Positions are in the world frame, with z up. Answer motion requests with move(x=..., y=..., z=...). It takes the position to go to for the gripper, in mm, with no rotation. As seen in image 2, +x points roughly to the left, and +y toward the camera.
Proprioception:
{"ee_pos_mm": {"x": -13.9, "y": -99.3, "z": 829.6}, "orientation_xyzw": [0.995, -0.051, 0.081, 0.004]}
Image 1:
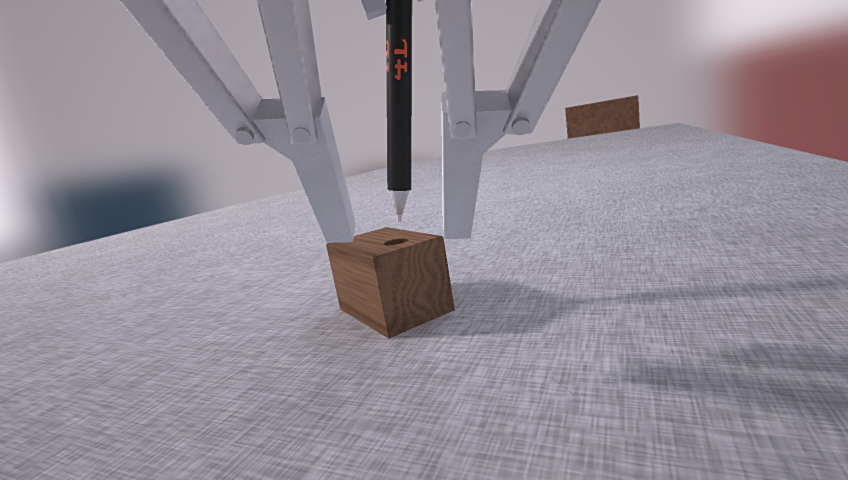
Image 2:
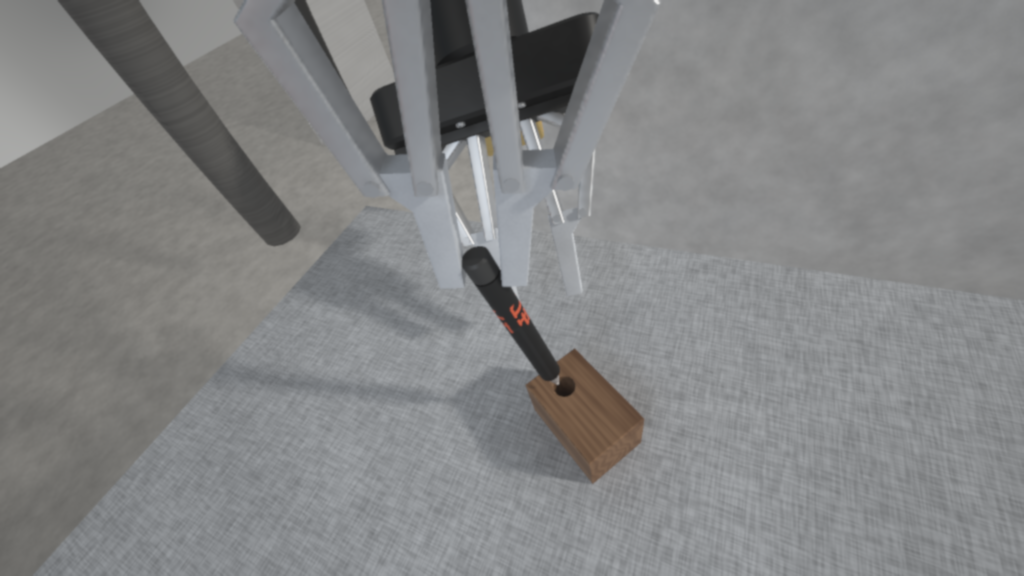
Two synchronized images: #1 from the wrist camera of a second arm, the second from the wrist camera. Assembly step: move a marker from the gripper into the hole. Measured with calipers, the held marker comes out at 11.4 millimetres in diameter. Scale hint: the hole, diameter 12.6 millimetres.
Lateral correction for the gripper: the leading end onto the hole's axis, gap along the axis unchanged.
move(x=-16.9, y=-101.3, z=829.6)
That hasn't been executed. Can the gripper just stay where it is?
move(x=-13.9, y=-99.3, z=829.6)
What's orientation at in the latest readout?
[0.995, -0.051, 0.081, 0.004]
